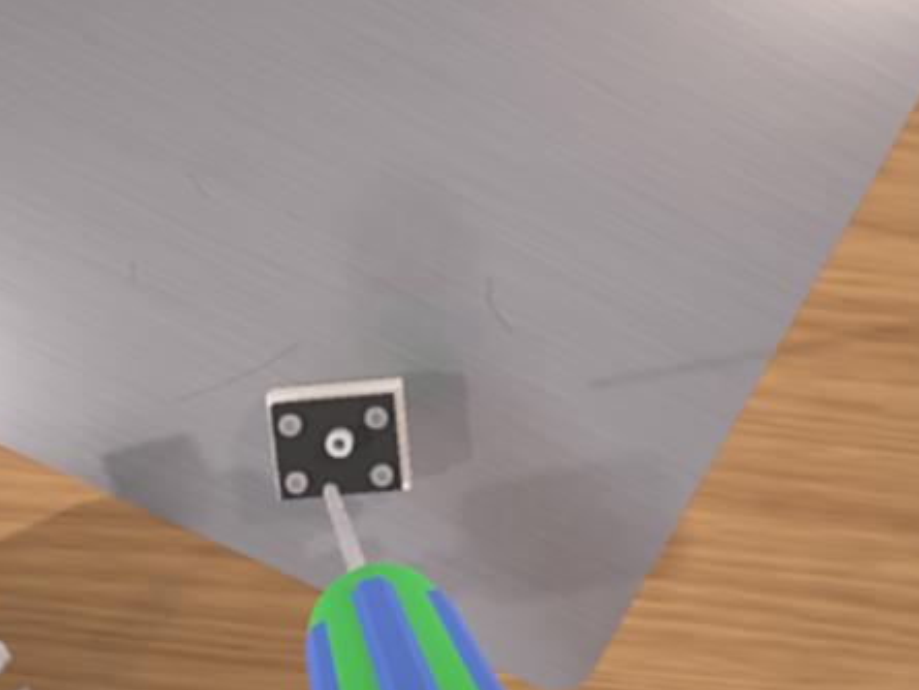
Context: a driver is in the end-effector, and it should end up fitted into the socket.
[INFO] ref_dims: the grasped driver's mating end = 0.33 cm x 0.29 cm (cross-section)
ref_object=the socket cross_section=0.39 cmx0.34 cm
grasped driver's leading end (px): [329, 489]
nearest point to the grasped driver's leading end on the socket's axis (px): [325, 483]
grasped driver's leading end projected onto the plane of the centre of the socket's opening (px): [342, 450]
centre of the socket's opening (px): [339, 444]

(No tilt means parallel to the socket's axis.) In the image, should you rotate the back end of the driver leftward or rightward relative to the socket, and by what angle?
Leftward, 10.4°

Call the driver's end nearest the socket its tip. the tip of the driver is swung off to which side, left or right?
left

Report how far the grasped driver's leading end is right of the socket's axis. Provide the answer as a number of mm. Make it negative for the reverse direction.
+1.5

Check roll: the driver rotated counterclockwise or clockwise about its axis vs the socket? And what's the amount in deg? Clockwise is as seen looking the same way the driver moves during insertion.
Unclear from this view: probably between 17.0° clockwise and 25.0° counterclockwise. A closer look or another angle would help.
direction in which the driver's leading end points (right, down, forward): [-0.20, -0.14, 0.97]

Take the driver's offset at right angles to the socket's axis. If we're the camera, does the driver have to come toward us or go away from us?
toward us

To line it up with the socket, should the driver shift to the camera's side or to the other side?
the camera's side

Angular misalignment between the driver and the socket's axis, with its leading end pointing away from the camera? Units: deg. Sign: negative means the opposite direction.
+4.9

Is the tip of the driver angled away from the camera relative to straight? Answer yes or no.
yes
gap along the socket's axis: 35.9 mm
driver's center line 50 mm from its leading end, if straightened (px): [300, 580]
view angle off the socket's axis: 15.5°
